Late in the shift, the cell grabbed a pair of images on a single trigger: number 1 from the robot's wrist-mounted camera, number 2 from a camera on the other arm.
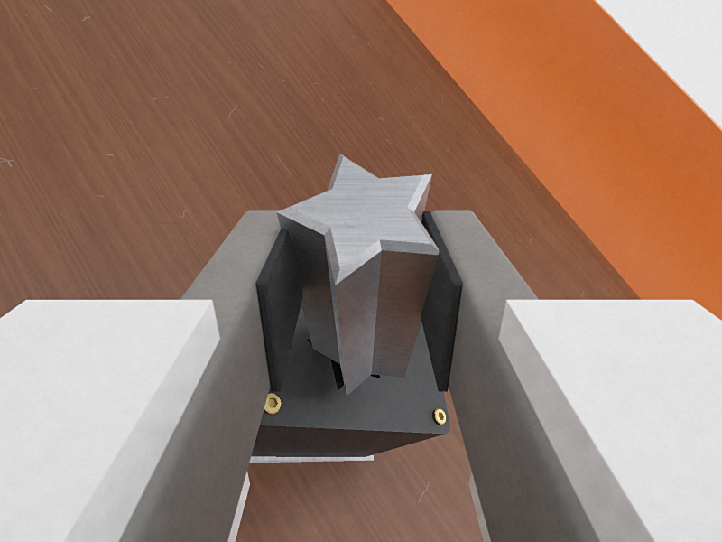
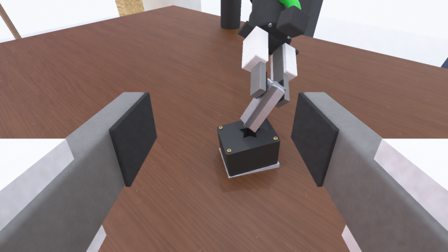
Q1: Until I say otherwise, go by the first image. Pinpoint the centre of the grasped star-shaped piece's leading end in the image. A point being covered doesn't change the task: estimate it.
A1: [362, 350]
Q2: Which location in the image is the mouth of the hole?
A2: [347, 347]
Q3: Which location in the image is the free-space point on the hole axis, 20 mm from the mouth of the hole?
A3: [384, 323]
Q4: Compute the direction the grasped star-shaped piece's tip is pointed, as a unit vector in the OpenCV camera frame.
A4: [0.00, 0.52, 0.85]
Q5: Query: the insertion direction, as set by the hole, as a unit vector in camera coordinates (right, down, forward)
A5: [-0.57, 0.47, 0.67]
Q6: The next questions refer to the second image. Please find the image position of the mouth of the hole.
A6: [249, 131]
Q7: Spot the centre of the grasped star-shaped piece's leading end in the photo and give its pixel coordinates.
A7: [248, 125]
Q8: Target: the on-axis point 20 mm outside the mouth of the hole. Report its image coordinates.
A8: [249, 120]
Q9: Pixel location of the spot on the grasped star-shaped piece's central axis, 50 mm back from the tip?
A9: [269, 95]
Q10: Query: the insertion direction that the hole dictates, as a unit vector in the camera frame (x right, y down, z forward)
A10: [0.10, 0.73, 0.68]
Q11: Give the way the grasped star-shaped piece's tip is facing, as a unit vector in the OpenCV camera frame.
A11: [-0.47, 0.74, 0.49]
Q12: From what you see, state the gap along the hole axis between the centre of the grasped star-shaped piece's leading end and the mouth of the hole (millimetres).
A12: 7.8 mm
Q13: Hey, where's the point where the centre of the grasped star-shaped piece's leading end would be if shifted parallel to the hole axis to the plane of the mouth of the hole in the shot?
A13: [248, 129]
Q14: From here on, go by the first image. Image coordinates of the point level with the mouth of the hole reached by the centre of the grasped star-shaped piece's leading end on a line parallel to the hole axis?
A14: [348, 358]
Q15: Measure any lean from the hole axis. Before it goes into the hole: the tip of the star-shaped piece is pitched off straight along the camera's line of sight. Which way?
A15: Away from the lens
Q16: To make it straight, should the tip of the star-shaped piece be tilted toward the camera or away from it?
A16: The tip should be tilted 30° toward the camera.
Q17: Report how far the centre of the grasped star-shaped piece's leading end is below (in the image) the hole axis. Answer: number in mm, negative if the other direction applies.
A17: +3.2
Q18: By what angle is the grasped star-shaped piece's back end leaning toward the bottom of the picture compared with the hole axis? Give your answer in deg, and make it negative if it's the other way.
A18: -18
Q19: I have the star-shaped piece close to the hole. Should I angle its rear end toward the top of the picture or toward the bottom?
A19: Bottom
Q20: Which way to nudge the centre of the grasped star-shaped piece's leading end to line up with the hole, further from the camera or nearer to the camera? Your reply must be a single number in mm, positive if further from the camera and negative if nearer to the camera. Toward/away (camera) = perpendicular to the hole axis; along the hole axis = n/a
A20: +2.1
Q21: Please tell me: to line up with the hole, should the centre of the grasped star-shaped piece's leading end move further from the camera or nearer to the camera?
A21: further
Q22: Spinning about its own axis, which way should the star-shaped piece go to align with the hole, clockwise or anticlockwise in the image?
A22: It should go anticlockwise.
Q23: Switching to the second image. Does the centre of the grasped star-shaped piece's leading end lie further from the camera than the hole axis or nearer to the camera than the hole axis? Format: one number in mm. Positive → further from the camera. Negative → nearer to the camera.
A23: +3.6
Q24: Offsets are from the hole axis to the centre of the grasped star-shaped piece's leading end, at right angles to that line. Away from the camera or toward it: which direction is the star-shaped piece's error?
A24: Away from the camera.
